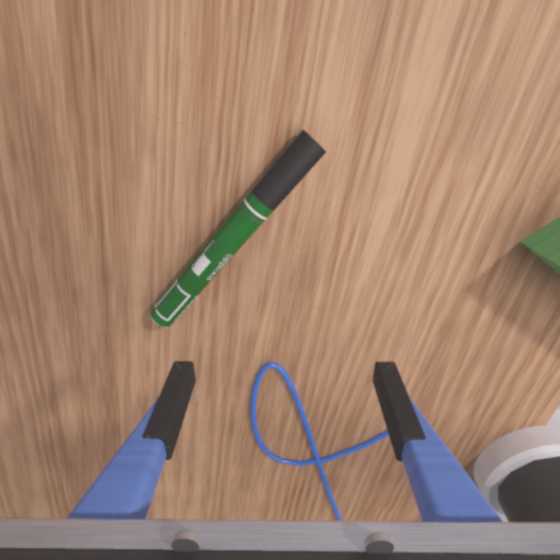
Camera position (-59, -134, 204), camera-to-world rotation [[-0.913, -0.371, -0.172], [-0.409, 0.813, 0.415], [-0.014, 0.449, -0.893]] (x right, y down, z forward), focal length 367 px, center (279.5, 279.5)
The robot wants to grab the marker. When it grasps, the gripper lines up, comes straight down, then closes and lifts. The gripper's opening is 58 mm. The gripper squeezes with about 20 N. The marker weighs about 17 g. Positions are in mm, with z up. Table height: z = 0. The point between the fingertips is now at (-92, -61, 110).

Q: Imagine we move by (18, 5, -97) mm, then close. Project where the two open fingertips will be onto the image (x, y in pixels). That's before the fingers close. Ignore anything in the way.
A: (199, 249) and (303, 249)

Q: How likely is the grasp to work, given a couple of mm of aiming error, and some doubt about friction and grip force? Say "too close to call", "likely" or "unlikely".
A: unlikely

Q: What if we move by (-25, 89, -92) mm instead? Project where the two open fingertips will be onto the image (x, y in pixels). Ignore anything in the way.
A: (219, 385) and (306, 385)

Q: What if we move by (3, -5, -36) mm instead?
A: (212, 301) and (355, 301)
